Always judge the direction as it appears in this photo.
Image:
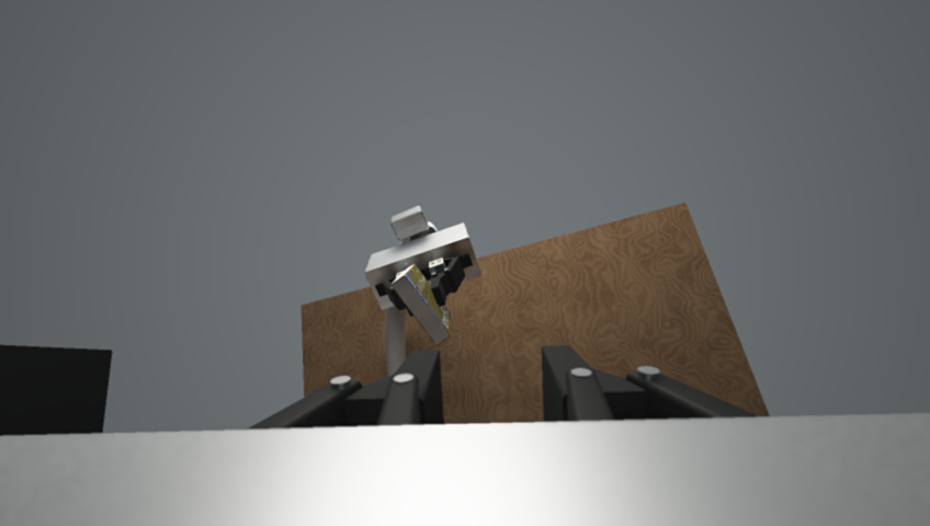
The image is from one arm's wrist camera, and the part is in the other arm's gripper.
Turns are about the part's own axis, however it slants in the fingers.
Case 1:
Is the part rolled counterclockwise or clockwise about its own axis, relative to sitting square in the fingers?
counterclockwise
